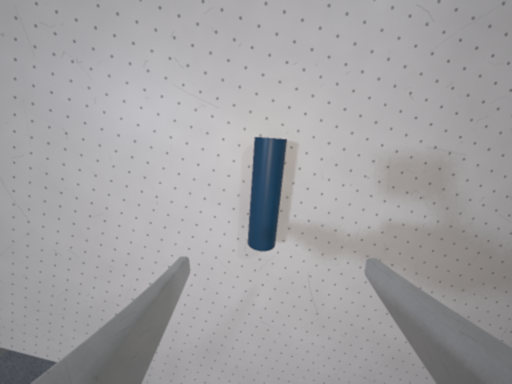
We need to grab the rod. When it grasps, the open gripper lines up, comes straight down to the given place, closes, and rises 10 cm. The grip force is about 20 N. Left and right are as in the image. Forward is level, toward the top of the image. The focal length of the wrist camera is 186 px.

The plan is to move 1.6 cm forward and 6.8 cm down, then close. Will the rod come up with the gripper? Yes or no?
No

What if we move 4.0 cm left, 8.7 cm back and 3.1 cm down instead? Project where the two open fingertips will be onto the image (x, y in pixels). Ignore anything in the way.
(165, 327) and (281, 329)

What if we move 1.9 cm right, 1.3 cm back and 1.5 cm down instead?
(228, 267) and (378, 268)

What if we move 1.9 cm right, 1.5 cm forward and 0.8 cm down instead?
(225, 234) and (396, 235)

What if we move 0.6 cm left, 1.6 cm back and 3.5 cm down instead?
(199, 252) and (328, 253)

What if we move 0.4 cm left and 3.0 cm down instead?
(199, 237) and (337, 238)

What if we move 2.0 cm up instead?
(174, 292) and (389, 295)
